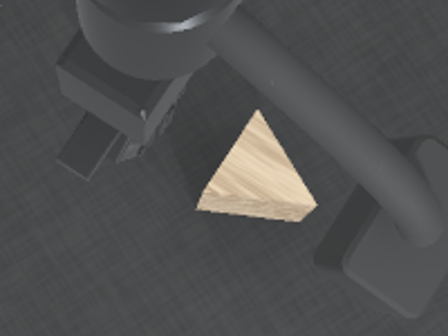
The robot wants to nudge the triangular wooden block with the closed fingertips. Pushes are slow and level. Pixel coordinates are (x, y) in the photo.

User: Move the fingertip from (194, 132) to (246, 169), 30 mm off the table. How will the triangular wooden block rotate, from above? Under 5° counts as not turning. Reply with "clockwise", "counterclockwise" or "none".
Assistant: none
